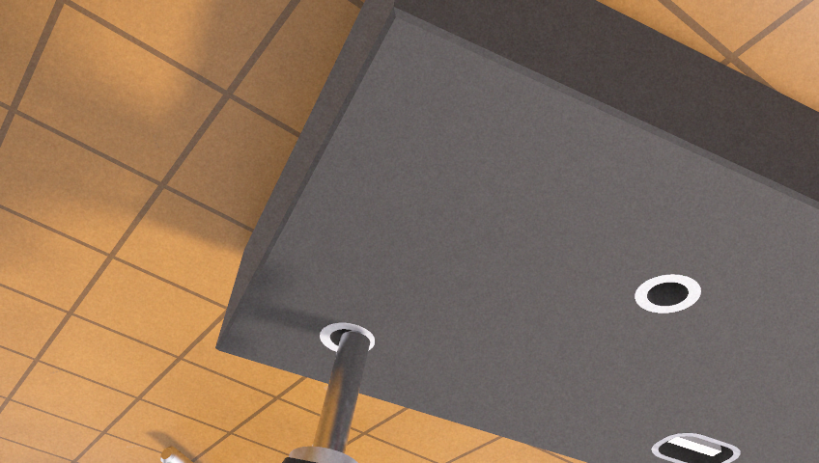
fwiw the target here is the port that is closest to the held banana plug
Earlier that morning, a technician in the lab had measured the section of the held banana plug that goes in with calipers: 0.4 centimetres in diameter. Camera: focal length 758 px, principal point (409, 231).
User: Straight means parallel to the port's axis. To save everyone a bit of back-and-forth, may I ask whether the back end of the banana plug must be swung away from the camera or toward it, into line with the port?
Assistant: Toward
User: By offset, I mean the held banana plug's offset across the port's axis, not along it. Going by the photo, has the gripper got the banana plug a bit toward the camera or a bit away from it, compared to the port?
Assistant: A bit toward the camera, 1 mm.
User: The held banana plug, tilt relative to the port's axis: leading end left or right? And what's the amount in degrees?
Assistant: right, 4°
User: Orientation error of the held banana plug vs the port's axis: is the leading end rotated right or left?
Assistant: right
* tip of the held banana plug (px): (356, 336)
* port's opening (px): (347, 338)
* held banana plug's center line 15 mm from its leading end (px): (331, 440)
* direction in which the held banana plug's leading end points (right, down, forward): [0.16, -0.75, 0.65]
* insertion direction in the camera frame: [0.08, -0.74, 0.67]
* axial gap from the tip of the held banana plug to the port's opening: 0 mm
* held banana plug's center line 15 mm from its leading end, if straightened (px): (340, 440)
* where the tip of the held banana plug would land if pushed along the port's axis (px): (356, 334)
